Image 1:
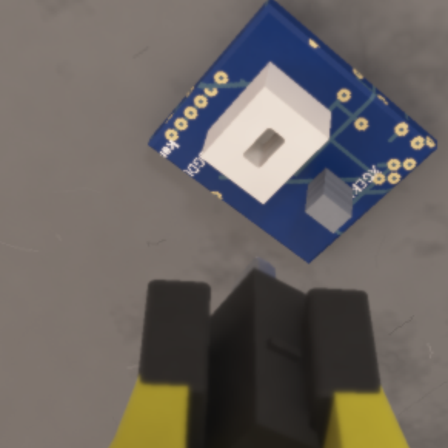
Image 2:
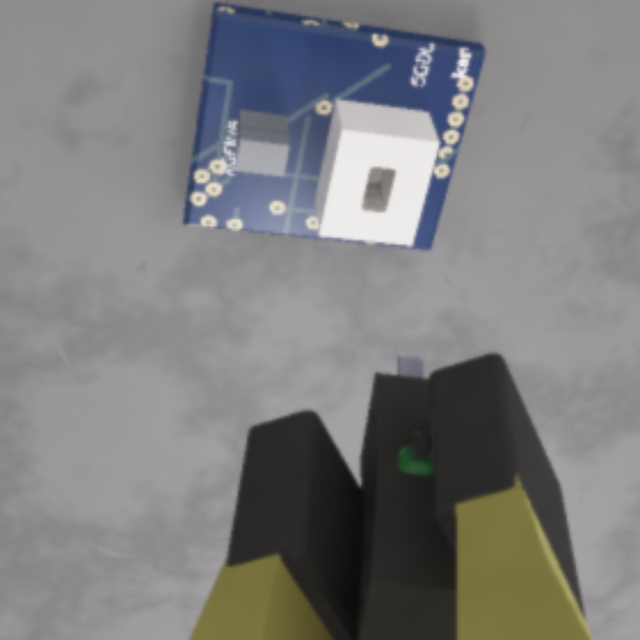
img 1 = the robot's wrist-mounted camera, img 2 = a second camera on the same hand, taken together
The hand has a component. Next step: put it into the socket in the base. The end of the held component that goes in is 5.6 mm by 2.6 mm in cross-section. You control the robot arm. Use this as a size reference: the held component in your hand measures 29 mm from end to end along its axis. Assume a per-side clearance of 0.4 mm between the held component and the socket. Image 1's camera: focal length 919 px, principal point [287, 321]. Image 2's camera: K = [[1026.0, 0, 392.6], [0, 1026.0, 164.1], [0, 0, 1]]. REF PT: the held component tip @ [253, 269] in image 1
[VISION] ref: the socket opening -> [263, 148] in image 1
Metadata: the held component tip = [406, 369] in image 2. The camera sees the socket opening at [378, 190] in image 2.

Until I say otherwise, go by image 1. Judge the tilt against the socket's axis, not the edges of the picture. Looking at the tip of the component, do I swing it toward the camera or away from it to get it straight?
Away

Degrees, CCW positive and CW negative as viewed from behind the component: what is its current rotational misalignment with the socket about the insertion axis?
4°

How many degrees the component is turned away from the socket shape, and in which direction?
4° counterclockwise

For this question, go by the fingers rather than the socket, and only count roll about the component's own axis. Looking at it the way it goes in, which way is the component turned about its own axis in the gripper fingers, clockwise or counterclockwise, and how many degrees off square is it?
30° clockwise

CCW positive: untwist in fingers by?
+30°

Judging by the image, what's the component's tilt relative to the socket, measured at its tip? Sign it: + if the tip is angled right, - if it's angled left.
-7°

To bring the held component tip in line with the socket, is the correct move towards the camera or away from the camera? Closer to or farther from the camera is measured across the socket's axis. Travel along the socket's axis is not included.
away

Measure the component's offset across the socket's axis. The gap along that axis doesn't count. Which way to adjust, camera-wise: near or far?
Far.
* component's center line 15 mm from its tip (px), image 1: [254, 361]
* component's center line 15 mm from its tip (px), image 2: [408, 488]
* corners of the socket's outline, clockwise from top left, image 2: [370, 165], [397, 169], [386, 213], [359, 210]
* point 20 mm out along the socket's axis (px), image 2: [401, 287]
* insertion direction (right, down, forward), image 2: [-0.13, -0.50, 0.86]
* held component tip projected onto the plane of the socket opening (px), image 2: [369, 202]
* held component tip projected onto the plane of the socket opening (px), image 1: [275, 142]

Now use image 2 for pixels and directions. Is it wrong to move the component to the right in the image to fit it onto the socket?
No

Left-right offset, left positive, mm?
1 mm
